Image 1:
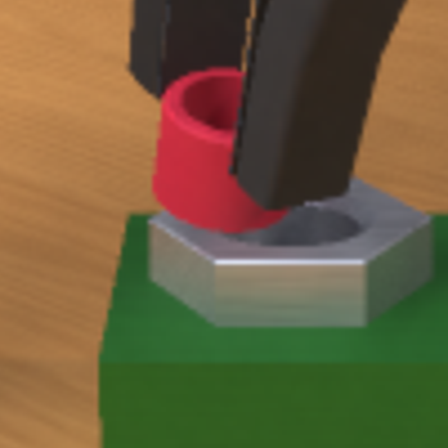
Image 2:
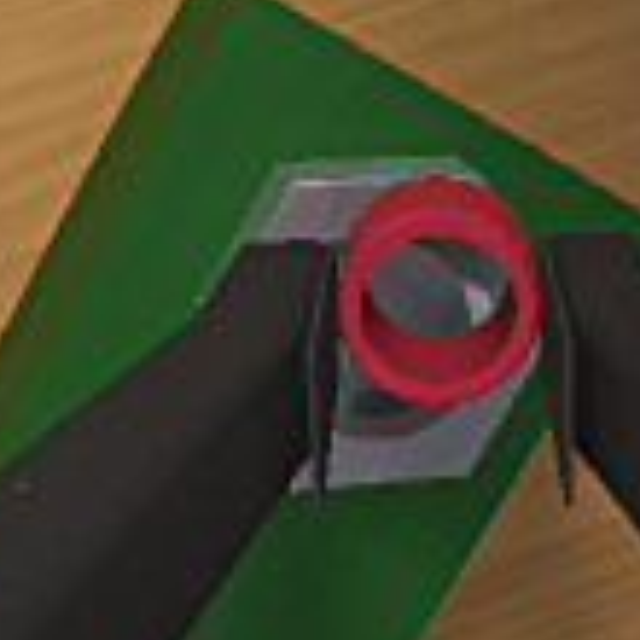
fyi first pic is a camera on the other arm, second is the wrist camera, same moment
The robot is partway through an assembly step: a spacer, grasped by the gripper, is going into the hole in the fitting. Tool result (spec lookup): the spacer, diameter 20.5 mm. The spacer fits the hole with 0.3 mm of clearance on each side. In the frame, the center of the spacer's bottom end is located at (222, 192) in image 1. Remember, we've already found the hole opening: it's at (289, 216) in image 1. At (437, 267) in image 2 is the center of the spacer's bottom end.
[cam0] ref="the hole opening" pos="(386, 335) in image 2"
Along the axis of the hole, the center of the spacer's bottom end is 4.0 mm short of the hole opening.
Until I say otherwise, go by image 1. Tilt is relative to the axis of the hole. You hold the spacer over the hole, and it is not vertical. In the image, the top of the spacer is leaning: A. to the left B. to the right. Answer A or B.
B
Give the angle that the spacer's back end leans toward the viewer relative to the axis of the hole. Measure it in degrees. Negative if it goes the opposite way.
14
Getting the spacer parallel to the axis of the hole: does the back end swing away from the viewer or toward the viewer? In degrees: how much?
Away, 14 deg
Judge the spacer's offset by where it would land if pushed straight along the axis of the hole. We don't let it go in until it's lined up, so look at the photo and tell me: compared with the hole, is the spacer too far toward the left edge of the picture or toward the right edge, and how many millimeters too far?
Toward the left edge, 9.9 mm
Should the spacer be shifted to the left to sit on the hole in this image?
No
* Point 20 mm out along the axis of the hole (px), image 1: (289, 85)
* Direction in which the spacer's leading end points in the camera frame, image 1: [-0.09, 0.81, 0.57]
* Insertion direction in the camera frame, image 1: [0.03, 0.93, 0.36]
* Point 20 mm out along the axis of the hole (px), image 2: (436, 397)
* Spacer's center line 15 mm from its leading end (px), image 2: (438, 310)
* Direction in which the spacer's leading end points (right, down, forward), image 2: [-0.02, -0.36, 0.93]
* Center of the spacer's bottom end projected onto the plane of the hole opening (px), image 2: (427, 257)
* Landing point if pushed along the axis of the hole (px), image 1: (222, 218)
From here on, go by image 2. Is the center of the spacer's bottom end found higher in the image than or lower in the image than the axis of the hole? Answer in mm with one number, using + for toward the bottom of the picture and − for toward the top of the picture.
-8.6
